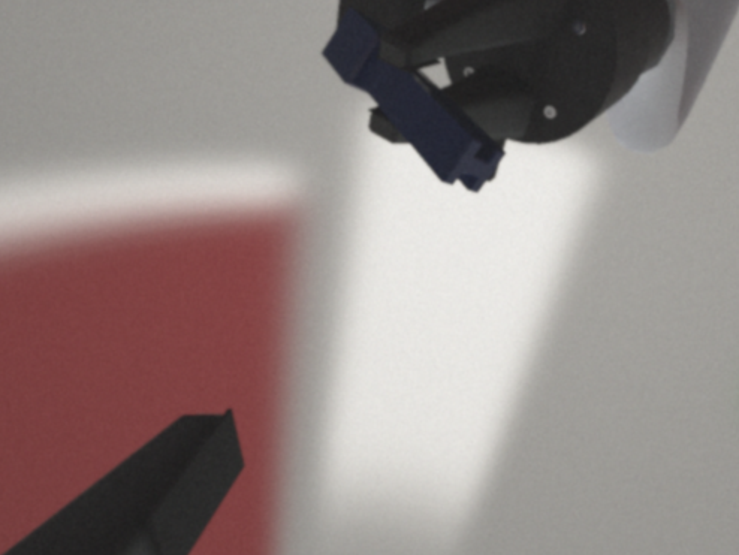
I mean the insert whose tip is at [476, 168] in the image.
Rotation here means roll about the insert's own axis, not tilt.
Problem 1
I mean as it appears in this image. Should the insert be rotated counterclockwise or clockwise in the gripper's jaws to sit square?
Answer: counterclockwise

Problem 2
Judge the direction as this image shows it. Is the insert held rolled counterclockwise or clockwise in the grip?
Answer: clockwise

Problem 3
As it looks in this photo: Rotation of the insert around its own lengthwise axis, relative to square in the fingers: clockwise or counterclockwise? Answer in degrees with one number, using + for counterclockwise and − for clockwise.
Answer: -25

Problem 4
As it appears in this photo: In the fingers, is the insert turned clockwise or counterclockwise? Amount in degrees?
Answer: 25° clockwise
